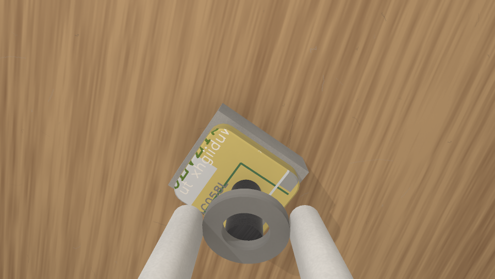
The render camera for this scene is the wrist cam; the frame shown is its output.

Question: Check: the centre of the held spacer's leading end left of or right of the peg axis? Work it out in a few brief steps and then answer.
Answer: Leading end at (246, 223), peg at (243, 242)
Gap along the axis ≈ 3.0 mm
Pushed straight on, it lands at (246, 218)
Its miss has a component of 2.2 px right
Scale that way ≈ 2.46 px/mm
Offset = 2.2 / 2.46 = 0.9 mm
Final answer: Right
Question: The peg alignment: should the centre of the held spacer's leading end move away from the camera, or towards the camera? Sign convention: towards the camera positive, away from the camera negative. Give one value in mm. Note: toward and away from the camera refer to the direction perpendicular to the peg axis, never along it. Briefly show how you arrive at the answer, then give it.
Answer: Leading end at (246, 223), peg at (243, 242)
Gap along the axis ≈ 3.0 mm
Pushed straight on, it lands at (246, 218)
Its miss has a component of 23.8 px towards the camera
Scale that way ≈ 2.15 px/mm
Offset = 23.8 / 2.15 = 11.1 mm
Final answer: -11.1
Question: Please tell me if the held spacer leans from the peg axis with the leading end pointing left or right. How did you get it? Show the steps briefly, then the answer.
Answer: Leading end at (246, 223)
10 mm back along its center line: (244, 242)
If it were straight, that would be at (245, 238)
The difference has a component of 1.0 px left
At about 2.77 px/mm, that's 1.0 / 2.77 = 0.4 mm
Its rear end leans asin(0.4 / 10) = 2° that way, so its leading end points right
Final answer: Right
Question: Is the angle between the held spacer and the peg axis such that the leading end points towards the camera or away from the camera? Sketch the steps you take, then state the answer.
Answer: If it were straight, the held spacer would be seen about 32° from end-on
It's seen about 42° from end-on
Its rear end leans 42 - 32 = 10° away from the camera, so its leading end points towards the camera
Final answer: Towards
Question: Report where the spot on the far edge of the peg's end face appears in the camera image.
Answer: (242, 259)
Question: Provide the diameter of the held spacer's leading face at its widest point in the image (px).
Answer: 85
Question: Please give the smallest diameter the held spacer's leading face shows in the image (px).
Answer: 65
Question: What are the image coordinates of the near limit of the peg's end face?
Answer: (244, 224)
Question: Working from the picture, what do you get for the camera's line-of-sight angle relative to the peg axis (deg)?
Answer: 36
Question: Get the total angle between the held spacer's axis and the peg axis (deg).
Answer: 10
